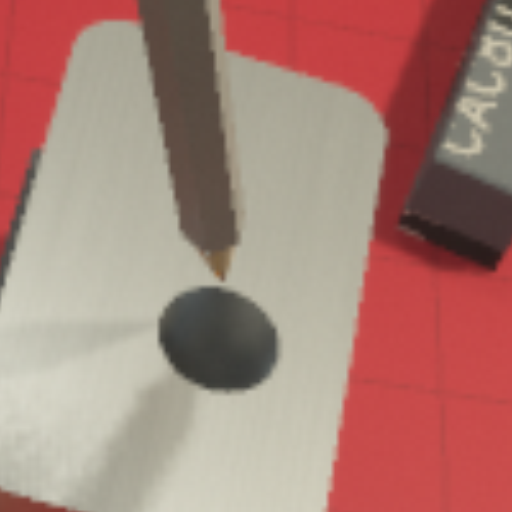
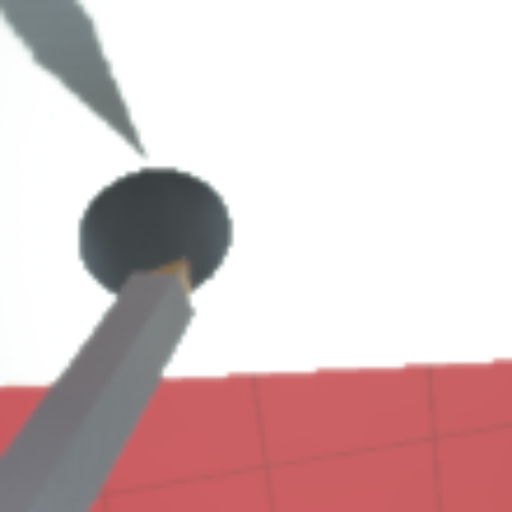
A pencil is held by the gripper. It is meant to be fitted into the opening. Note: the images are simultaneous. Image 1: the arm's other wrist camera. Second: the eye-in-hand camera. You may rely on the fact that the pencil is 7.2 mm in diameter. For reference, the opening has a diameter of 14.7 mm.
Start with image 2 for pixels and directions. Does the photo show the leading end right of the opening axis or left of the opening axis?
right
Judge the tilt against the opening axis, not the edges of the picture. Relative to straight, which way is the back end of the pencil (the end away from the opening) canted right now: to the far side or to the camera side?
Camera side
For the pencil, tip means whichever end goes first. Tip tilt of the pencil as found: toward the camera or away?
As found, the tip is tilted 18° away from the camera.
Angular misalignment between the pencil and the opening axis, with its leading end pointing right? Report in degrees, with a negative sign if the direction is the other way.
12
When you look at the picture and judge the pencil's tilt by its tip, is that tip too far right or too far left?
The tip is too far right.
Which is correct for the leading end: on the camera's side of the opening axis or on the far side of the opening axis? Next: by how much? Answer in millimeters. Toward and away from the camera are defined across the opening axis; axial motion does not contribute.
camera's side, 2.0 mm
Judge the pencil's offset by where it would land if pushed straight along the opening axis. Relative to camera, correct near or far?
Far
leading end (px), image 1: (221, 278)
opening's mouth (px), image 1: (219, 339)
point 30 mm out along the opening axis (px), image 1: (289, 185)
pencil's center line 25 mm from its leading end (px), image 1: (207, 184)
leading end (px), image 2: (183, 263)
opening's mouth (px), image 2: (154, 237)
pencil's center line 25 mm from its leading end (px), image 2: (129, 350)
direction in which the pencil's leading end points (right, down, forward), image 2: [0.29, -0.37, 0.89]
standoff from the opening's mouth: 8.9 mm
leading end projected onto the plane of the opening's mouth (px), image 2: (174, 214)
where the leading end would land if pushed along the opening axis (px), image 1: (202, 321)
